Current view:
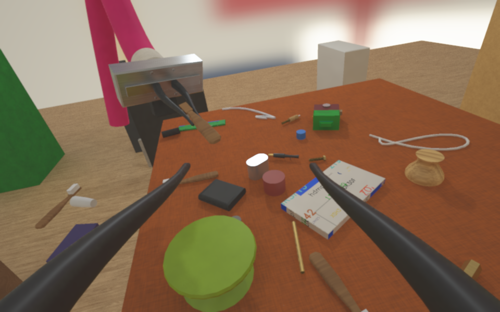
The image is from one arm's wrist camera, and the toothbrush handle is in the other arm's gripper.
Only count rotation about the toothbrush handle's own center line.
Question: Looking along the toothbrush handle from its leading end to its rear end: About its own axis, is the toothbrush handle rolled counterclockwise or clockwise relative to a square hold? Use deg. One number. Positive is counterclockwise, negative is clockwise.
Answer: 13
